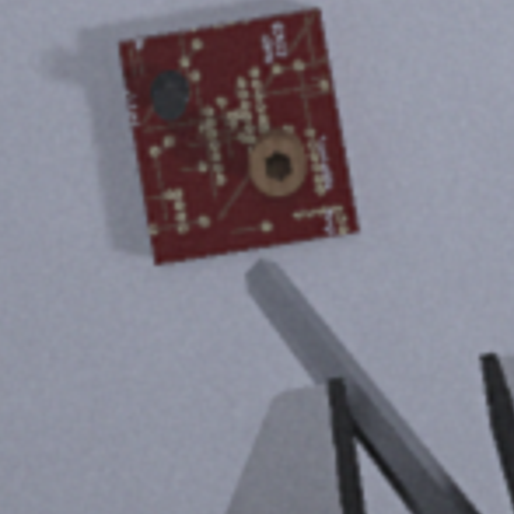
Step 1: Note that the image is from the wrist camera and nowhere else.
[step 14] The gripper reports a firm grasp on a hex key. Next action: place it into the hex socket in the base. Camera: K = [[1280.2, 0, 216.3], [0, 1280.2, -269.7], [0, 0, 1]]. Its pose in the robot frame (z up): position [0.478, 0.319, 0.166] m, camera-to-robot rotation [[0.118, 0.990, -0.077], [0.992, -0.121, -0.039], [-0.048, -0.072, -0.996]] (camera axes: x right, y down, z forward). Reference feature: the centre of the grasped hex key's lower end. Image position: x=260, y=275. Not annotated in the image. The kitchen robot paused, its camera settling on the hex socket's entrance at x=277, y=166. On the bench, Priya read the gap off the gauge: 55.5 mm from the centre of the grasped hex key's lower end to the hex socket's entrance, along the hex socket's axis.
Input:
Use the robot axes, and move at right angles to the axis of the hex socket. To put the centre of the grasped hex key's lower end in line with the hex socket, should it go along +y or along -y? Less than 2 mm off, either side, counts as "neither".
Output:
neither
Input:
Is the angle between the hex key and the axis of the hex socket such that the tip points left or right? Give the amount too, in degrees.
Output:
left, 23.2 deg
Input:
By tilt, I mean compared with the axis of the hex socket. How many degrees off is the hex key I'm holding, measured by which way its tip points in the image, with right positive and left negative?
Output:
-23.2°
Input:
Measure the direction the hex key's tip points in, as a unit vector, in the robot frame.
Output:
[-0.21, -0.37, -0.90]
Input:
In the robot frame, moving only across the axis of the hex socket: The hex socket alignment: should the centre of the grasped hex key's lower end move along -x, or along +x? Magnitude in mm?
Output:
+x, 6 mm
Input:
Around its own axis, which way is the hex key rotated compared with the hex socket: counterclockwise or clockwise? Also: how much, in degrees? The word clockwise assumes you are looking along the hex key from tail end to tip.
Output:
Hard to tell from this view: probably between 13.0 deg clockwise and 19.0 deg counterclockwise. A closer look or another angle would help.
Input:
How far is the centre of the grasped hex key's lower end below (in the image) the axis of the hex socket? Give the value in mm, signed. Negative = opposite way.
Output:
-6
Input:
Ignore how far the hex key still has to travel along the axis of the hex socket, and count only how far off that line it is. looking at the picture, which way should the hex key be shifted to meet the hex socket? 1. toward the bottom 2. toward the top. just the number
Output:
1
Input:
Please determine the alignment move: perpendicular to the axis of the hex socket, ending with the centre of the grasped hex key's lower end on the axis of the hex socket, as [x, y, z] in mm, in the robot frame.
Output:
[6.3, 0.5, 0.0]
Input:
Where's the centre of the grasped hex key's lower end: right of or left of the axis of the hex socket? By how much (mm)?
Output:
left, 1 mm
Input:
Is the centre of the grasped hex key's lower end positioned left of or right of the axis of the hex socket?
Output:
left
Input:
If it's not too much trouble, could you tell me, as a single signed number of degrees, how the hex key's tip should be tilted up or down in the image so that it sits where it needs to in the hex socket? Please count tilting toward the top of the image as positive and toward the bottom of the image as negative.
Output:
-9.4°
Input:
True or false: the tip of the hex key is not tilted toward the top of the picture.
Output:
False
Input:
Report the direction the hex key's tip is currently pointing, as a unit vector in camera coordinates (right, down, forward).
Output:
[-0.35, -0.10, 0.93]
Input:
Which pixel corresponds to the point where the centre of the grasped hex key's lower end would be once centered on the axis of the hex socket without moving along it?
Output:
x=276, y=357
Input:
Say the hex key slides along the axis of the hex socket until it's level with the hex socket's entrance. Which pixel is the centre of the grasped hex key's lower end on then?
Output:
x=267, y=114
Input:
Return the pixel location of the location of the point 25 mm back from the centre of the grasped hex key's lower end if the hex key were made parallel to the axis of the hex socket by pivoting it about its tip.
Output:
x=254, y=425
